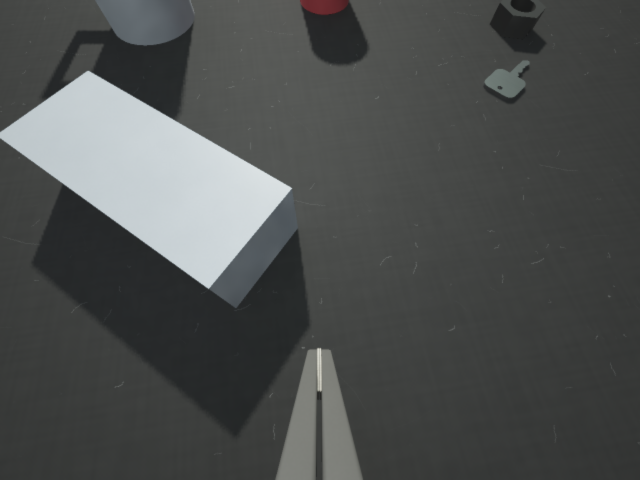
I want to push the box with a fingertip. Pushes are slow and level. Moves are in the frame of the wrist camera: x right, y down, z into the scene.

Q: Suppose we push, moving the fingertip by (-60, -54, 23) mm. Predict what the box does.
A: It slides along with almost no turn.

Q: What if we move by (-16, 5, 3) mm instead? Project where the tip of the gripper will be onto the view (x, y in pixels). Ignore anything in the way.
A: (280, 362)

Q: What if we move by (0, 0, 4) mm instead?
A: (319, 348)
